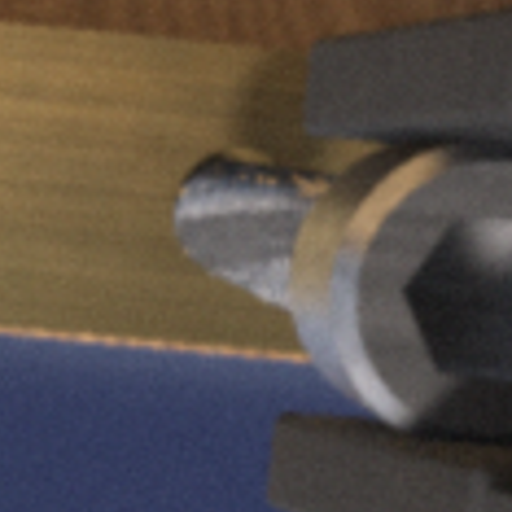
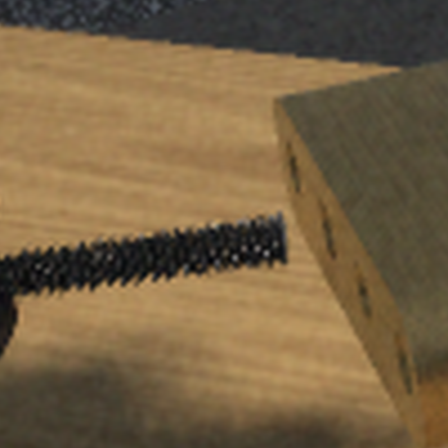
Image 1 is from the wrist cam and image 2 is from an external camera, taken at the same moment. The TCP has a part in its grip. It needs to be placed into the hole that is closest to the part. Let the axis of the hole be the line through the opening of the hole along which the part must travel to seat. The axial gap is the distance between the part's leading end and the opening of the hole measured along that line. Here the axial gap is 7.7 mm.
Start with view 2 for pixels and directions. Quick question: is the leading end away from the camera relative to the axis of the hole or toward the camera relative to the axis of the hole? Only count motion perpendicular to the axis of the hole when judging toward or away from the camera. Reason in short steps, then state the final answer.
Leading end at (285, 238), hole at (327, 229)
Gap along the axis ≈ 7.7 mm
Pushed straight in, it lands at (328, 228)
Its miss has a component of 1.4 px toward the camera
Scale that way ≈ 0.72 px/mm
Offset = 1.4 / 0.72 = 1.9 mm
=> Toward

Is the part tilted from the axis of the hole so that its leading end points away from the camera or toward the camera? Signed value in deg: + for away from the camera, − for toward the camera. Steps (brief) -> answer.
If it were straight, the part would be seen about 84° from end-on
It's seen about 84° from end-on
Its back end leans 84 - 84 = 0°
=> 0

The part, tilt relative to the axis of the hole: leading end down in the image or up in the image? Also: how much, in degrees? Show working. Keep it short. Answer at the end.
Leading end at (285, 238)
30 mm back along its center line: (112, 262)
If it were straight, that would be at (115, 276)
The difference has a component of 14.6 px up in the image
At about 5.76 px/mm, that's 14.6 / 5.76 = 2.5 mm
Its back end leans asin(2.5 / 30) = 5° that way, so its leading end points down in the image
=> Down, 5°
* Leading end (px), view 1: (230, 217)
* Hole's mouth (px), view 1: (235, 210)
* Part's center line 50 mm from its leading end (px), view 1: (406, 272)
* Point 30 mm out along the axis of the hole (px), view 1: (304, 202)
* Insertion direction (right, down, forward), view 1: [0.00, -0.02, 1.00]
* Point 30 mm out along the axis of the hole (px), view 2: (159, 267)
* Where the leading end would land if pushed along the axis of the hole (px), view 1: (216, 218)

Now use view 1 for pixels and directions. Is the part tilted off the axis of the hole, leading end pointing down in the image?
No

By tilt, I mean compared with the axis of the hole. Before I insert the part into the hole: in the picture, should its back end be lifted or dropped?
Lifted
